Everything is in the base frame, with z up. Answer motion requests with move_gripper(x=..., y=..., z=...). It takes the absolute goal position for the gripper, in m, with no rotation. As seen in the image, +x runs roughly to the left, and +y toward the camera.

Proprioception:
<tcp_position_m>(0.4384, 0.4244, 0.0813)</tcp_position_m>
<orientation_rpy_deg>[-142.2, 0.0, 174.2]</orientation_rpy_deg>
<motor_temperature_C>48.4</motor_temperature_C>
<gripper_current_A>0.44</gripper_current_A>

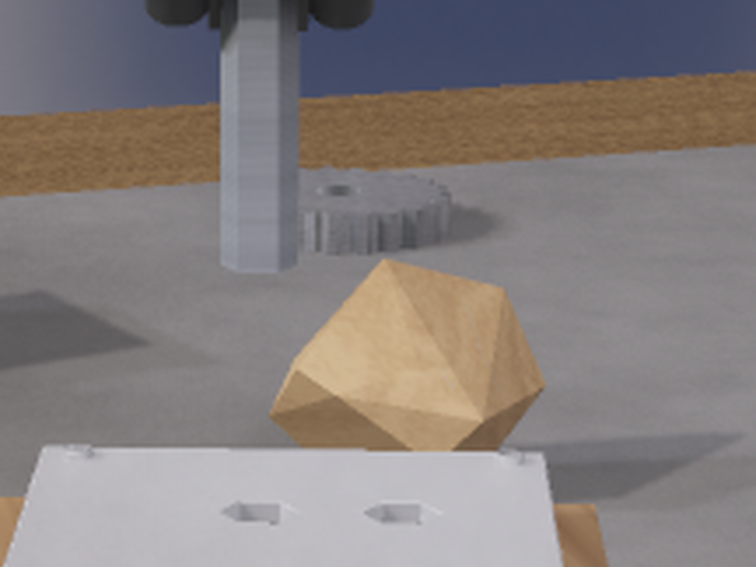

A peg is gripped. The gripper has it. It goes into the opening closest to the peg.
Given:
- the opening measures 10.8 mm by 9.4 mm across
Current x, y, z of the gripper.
(0.4384, 0.4244, 0.0813)
